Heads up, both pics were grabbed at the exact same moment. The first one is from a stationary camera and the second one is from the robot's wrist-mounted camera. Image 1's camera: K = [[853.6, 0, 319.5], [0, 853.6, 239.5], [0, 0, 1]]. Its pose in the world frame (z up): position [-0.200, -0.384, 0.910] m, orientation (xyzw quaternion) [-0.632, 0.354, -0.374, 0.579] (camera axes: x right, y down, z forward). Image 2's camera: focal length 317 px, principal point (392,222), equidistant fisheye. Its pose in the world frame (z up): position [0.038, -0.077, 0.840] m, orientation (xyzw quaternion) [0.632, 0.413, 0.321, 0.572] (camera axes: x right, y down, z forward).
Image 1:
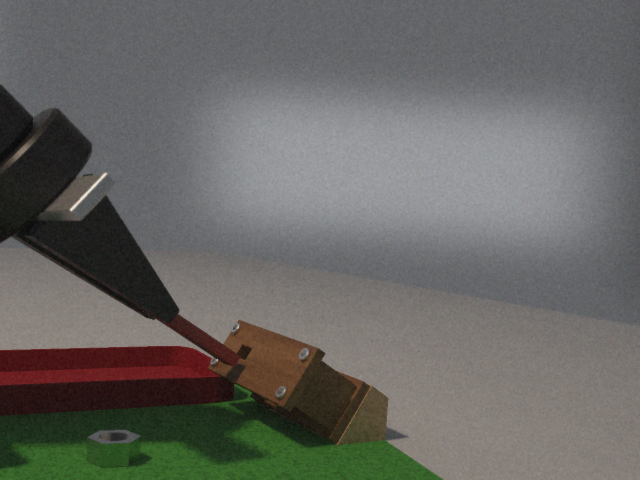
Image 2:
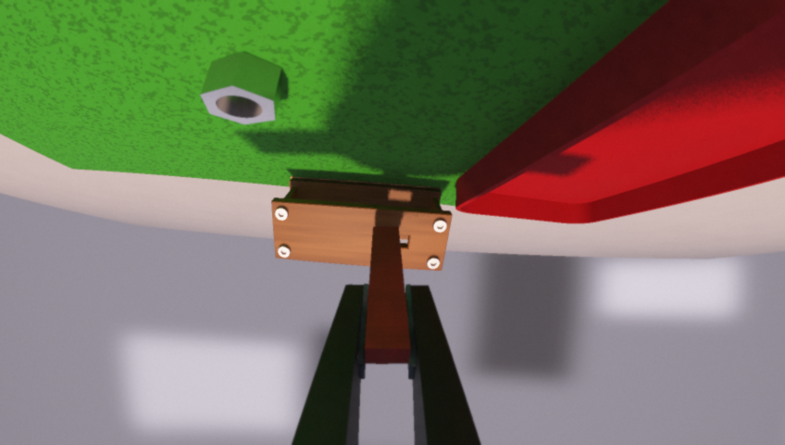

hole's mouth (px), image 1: (243,351)
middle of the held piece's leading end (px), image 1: (232,360)
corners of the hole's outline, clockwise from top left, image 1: (241,344), (251,348), (244,359), (234,355)
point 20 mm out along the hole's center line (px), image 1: (214,332)
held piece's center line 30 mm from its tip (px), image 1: (187,330)
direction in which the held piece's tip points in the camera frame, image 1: [0.69, 0.56, 0.46]
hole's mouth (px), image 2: (396,241)
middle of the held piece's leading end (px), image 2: (385,232)
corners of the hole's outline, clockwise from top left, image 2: (384,233), (409,235), (408,248), (382,246)
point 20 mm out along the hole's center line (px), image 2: (397,263)
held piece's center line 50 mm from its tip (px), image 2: (386,302)
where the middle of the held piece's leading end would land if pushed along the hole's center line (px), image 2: (385,227)
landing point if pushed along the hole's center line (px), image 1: (240,365)
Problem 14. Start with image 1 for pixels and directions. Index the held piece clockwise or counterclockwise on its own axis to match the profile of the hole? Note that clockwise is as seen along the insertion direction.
clockwise
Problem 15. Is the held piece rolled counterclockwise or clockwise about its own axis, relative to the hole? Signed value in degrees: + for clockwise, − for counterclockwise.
-5
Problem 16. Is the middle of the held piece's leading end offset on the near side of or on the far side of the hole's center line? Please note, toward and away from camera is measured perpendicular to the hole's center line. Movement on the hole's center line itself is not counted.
near side
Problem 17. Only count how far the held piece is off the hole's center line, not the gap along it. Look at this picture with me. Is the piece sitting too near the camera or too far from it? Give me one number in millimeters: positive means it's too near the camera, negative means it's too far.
+6 mm
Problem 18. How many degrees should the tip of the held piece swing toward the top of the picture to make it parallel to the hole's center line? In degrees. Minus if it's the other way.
-1
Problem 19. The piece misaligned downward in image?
Yes
